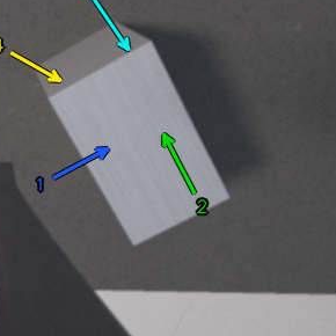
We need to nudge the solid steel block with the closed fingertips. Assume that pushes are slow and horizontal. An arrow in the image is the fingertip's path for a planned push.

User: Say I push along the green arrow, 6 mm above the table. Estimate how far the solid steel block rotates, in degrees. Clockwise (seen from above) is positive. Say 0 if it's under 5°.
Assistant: -6
